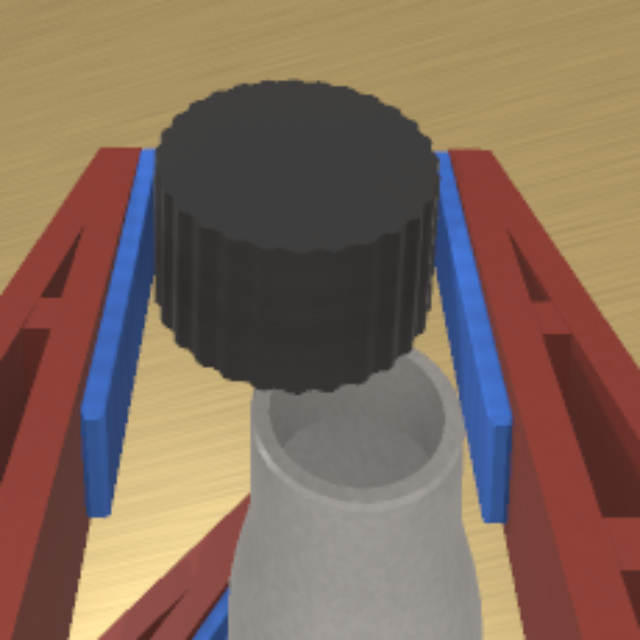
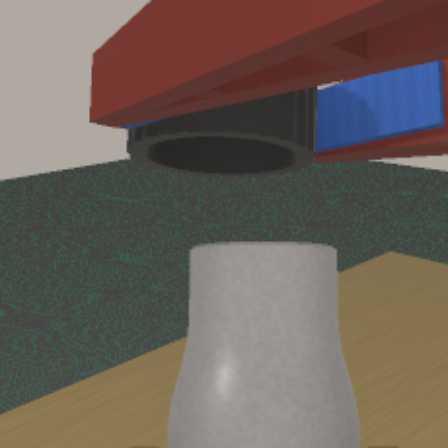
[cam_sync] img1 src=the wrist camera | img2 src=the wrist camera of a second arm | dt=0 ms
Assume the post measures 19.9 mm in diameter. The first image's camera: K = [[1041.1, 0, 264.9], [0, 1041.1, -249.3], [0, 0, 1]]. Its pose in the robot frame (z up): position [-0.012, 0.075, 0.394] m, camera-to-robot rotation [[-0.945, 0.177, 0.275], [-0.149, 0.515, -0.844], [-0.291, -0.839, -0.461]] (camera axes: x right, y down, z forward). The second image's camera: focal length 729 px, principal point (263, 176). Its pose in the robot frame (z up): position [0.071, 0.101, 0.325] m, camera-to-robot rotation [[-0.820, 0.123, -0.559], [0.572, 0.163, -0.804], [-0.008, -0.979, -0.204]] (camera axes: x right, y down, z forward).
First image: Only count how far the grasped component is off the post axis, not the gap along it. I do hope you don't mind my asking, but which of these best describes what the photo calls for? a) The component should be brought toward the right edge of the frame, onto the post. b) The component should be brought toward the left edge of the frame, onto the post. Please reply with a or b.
a
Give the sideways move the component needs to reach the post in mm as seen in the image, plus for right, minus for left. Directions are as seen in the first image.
+6 mm
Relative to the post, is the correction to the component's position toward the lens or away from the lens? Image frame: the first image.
Toward the lens
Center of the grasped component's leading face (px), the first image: (292, 280)
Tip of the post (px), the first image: (356, 408)
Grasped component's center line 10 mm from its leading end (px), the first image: (295, 185)
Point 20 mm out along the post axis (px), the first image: (358, 220)
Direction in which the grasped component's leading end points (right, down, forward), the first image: [-0.03, 0.97, 0.22]
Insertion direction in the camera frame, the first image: [0.01, 0.97, 0.23]
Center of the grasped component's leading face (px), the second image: (222, 157)
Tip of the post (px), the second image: (263, 248)
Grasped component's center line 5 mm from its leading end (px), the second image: (223, 121)
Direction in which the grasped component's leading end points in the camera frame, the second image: [-0.02, 0.98, -0.22]
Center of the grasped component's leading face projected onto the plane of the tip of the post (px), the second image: (221, 246)
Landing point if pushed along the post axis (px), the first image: (292, 389)
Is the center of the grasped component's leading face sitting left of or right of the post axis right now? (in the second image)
Left
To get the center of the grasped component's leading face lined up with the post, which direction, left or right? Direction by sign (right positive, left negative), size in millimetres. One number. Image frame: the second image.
6
